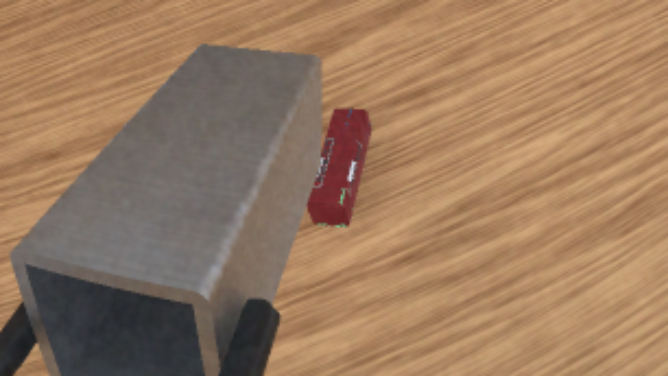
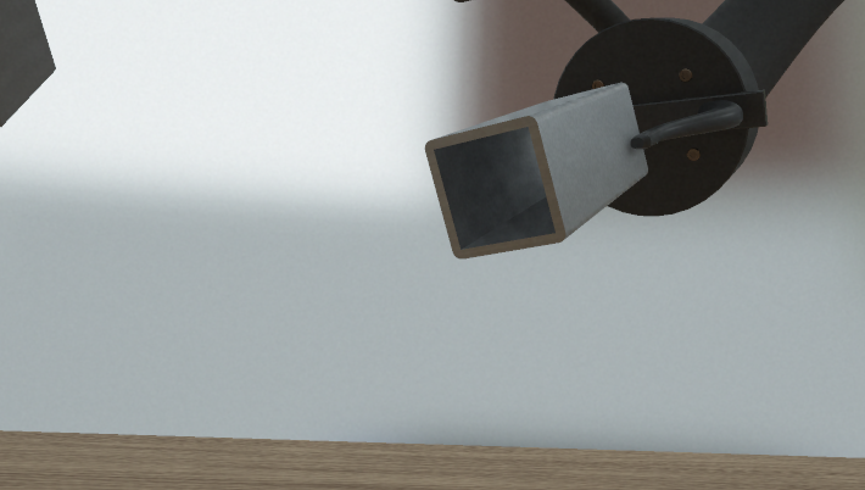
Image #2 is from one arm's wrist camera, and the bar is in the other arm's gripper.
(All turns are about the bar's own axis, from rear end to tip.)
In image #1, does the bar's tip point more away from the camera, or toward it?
Away

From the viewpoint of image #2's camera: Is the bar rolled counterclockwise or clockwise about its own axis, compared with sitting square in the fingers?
Counterclockwise
